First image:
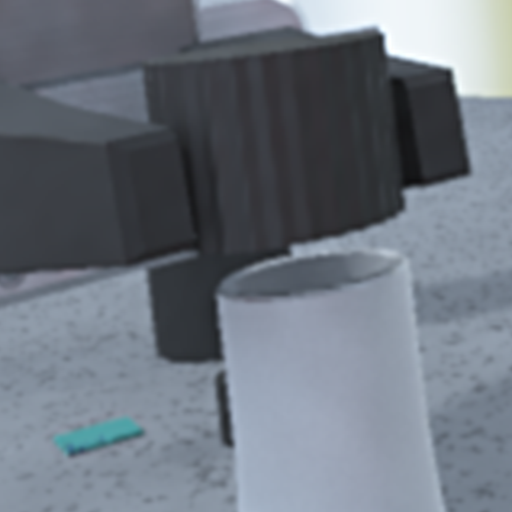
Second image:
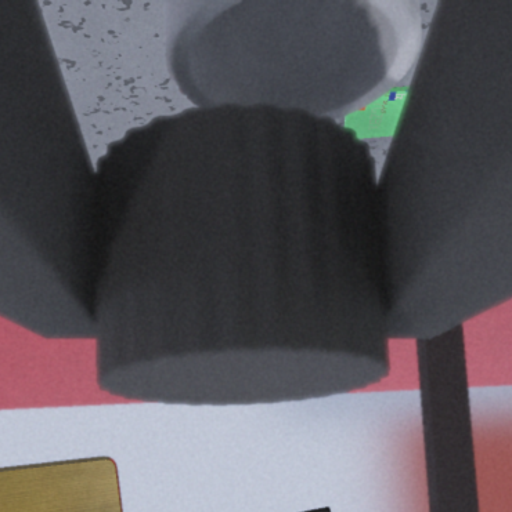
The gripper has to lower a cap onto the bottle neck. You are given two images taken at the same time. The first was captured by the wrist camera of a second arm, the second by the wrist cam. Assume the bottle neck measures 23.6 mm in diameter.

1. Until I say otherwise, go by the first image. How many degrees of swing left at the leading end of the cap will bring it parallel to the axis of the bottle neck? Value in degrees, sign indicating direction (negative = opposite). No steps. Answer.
0
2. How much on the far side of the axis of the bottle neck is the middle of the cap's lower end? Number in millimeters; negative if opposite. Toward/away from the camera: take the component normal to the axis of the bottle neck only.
-9.1
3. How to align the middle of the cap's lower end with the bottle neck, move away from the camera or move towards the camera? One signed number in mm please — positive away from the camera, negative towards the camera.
+9.1
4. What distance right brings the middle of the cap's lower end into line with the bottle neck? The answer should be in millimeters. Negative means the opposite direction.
+2.5
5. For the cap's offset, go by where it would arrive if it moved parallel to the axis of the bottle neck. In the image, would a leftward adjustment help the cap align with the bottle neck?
No
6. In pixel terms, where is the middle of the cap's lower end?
(286, 223)
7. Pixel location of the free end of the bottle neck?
(313, 271)
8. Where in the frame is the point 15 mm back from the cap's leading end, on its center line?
(271, 97)
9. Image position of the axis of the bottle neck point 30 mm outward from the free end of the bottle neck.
(285, 31)
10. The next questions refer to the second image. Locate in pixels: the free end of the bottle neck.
(292, 62)
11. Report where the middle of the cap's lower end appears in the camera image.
(234, 182)
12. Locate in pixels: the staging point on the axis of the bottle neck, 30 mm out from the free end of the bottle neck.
(309, 376)
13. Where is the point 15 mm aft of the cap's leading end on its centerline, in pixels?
(240, 323)
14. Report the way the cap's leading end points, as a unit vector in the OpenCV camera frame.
[-0.04, -0.99, 0.14]
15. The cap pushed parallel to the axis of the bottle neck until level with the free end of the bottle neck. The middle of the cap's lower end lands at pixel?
(231, 110)
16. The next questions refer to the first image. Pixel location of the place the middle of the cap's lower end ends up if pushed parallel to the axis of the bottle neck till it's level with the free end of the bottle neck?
(294, 291)
